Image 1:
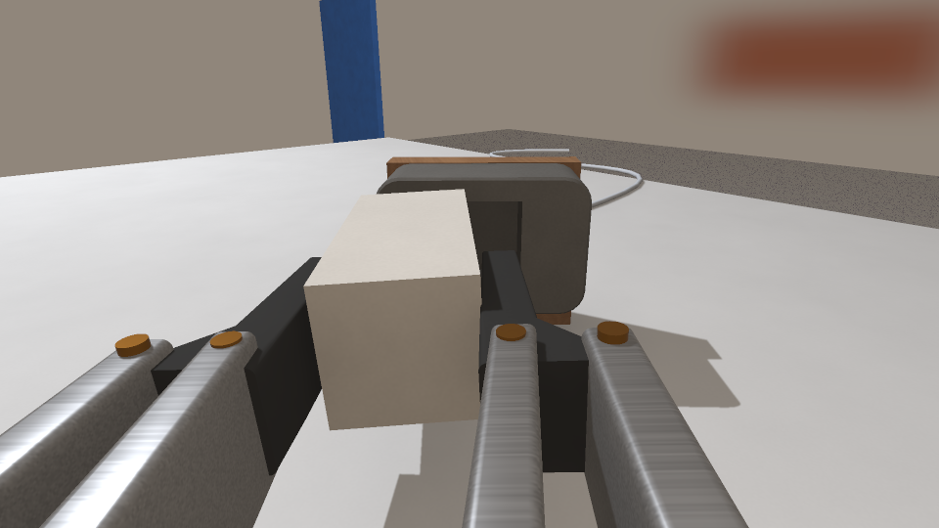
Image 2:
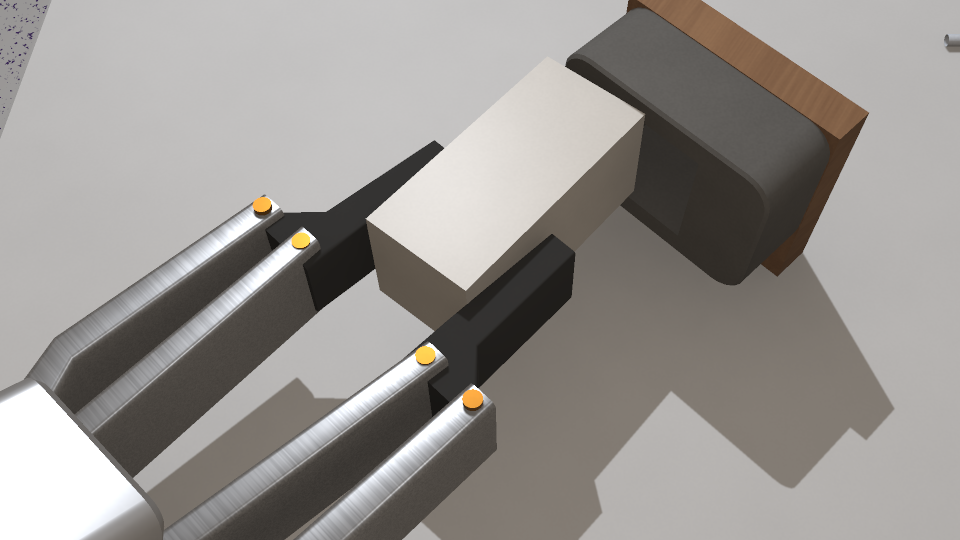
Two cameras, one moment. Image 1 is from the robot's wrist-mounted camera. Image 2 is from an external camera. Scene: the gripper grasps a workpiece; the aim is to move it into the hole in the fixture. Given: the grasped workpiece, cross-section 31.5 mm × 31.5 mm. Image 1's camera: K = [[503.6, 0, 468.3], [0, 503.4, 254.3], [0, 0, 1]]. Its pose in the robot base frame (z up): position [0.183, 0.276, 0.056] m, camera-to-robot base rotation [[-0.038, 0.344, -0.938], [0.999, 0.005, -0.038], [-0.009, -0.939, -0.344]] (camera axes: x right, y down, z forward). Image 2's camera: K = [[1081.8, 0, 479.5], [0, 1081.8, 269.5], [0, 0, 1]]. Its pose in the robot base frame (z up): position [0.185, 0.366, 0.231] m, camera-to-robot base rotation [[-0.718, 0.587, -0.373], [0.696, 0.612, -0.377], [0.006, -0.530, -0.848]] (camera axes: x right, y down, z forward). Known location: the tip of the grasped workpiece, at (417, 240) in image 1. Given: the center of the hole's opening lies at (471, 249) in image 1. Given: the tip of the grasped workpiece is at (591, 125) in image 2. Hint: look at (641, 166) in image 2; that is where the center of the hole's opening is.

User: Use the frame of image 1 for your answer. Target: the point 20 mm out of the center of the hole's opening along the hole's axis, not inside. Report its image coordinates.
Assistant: (468, 273)

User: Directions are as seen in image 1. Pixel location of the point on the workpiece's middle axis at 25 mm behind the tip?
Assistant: (413, 270)

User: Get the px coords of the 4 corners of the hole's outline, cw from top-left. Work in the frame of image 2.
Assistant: (603, 93), (698, 164), (677, 235), (592, 168)

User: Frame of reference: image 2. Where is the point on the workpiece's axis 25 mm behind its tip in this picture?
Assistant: (532, 181)

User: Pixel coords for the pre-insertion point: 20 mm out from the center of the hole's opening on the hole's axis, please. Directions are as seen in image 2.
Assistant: (590, 209)

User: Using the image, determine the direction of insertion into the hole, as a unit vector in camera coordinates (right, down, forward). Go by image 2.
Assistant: [0.72, -0.59, 0.37]

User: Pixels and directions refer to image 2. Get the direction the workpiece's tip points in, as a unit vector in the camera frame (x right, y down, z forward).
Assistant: [0.65, -0.64, 0.40]

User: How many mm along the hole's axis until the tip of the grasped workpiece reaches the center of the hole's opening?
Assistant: 1.7 mm

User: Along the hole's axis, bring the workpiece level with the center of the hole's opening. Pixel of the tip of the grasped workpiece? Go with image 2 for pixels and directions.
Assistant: (595, 121)

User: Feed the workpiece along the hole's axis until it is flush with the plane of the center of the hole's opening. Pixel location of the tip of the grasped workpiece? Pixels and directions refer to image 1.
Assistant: (417, 239)

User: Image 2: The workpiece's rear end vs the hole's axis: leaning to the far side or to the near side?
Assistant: Near side

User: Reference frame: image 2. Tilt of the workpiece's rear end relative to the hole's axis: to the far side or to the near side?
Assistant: Near side

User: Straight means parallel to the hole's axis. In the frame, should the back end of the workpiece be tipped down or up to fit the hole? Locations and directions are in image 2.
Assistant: up

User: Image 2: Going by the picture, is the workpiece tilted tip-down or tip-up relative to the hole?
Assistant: tip-up

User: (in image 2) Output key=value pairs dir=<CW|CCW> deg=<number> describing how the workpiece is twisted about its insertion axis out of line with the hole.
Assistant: dir=CCW deg=2

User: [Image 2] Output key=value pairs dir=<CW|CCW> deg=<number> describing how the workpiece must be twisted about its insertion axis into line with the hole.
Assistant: dir=CW deg=2

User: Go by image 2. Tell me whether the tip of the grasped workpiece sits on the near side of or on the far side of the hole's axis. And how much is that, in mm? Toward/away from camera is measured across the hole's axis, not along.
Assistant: 3.8 mm to the far side

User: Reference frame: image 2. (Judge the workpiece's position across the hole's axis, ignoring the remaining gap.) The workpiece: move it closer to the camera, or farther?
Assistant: Closer

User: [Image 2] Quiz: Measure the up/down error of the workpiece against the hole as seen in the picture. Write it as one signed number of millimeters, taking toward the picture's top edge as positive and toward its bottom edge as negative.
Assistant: +17.0 mm

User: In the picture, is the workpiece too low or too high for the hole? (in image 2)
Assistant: It's too high in the picture.
